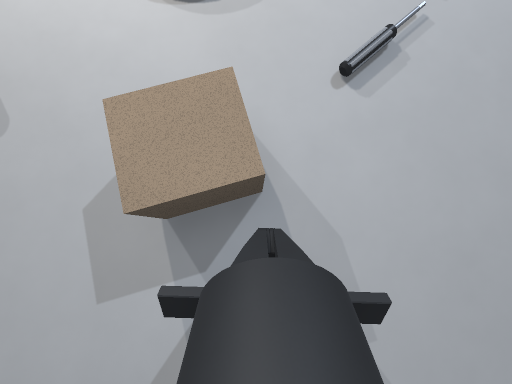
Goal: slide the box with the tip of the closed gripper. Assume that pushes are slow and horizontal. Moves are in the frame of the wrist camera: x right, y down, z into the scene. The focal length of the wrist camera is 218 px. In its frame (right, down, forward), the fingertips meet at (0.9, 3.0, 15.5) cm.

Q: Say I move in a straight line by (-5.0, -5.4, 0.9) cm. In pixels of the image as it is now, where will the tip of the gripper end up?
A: (202, 159)

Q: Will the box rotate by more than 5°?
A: No.
